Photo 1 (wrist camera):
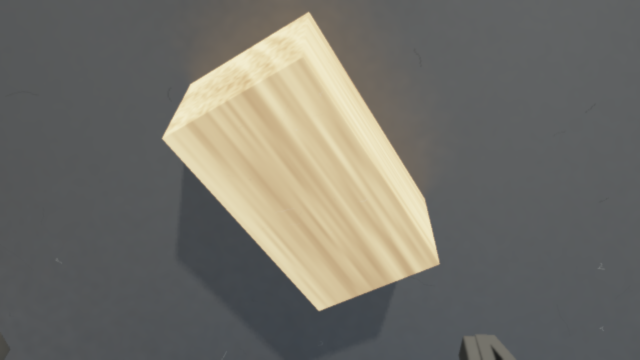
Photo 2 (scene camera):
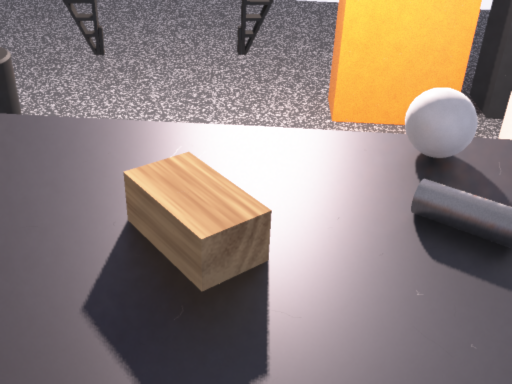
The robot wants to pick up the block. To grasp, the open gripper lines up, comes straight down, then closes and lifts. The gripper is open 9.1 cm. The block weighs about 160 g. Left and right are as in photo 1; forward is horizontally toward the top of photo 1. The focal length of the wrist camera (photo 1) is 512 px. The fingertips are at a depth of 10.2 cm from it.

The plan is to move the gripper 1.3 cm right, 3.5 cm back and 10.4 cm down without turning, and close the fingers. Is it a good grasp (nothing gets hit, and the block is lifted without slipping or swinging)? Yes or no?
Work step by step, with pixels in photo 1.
Open fingertips: [202, 178] and [427, 179]
Their height above the table: 2.8 cm
Way in: clear.
The fingers overlap it by 1.5 cm from their tips.
Width at the pads: 7.0 cm
Once gripped, the pads press on it about 30° from head-on.
Weight: about 160 g
Center of mass: [314, 173], 0.3 cm horizontally from the middle of where it's gripped
The pads can hold that.
Answer: Yes
